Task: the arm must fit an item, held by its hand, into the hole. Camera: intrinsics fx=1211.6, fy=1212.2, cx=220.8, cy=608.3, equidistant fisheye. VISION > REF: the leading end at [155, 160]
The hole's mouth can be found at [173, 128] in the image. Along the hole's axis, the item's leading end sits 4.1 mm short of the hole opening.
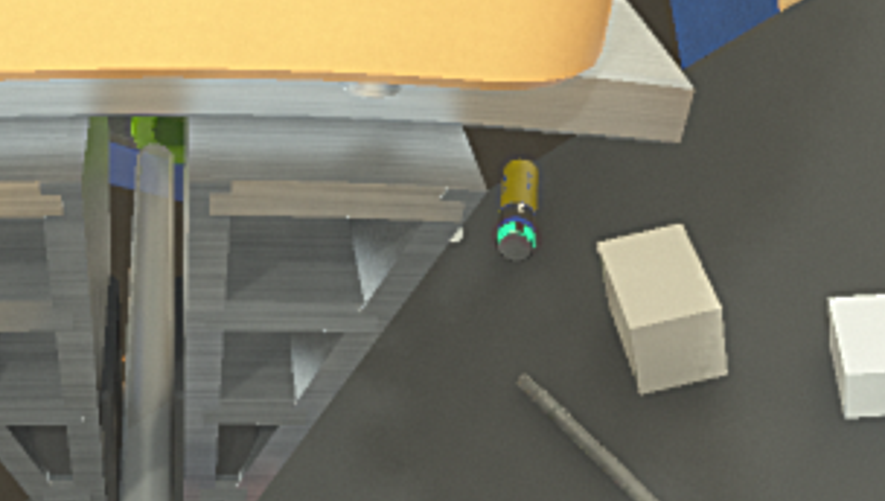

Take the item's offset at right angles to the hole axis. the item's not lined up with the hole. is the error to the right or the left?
to the left

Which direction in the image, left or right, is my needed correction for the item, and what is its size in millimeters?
Right, 2.2 mm

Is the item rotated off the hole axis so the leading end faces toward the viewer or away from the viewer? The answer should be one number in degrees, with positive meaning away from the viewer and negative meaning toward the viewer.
-1

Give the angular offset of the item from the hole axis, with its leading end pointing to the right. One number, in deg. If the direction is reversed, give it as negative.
-2

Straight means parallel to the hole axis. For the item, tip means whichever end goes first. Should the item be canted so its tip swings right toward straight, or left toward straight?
Right

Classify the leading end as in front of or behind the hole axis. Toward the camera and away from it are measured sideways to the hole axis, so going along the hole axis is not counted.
behind

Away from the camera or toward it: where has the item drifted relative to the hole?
Away from it

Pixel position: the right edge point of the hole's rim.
[194, 131]

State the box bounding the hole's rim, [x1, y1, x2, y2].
[152, 109, 194, 147]

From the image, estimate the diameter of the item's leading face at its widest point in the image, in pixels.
37 px

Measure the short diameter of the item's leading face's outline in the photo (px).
32 px

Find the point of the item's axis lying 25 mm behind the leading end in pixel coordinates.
[152, 250]

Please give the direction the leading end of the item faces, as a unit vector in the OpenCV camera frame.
[-0.03, -0.76, 0.65]

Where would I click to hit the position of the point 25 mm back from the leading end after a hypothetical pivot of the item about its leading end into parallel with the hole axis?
[144, 246]

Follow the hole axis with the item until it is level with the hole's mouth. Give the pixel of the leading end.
[156, 148]
